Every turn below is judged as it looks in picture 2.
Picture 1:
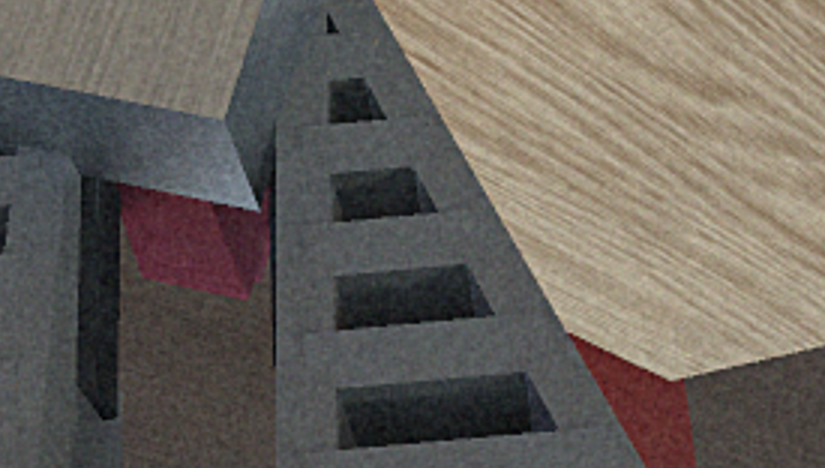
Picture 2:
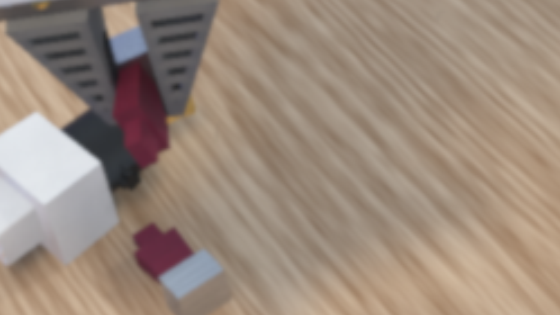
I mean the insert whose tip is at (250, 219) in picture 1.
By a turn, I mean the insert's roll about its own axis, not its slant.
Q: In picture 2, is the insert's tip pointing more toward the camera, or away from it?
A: Toward

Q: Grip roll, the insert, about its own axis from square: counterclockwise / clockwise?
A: Counterclockwise
